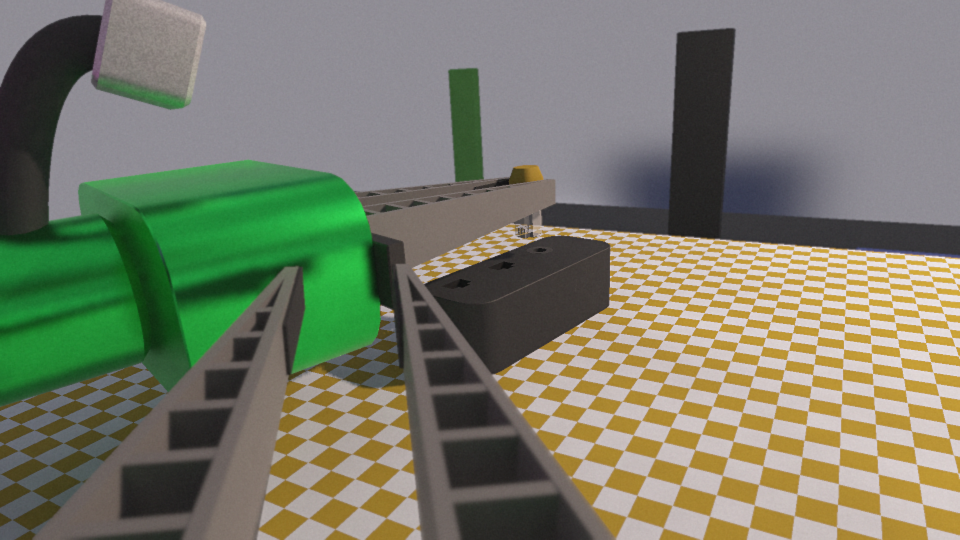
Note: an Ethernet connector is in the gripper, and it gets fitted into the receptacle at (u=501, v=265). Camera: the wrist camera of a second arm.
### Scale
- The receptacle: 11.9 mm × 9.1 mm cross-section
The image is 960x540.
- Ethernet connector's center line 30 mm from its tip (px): [525, 173]
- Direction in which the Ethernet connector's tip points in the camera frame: [0.07, 0.95, 0.31]
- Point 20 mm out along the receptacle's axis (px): [499, 223]
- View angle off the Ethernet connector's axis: 75.9 degrees
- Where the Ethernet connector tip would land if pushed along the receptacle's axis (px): [529, 254]

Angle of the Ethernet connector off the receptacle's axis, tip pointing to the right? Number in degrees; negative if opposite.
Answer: 1.0

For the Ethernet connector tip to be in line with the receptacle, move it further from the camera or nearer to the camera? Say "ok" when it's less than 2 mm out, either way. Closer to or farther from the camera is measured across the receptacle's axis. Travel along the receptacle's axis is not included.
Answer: Nearer

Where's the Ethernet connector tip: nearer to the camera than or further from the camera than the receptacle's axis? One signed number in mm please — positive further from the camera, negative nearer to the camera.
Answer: 17

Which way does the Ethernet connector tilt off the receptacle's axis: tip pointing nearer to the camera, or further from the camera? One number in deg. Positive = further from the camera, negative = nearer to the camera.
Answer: -0.4

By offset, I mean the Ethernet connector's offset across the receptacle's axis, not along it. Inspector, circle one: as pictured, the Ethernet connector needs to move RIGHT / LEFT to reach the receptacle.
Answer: Left
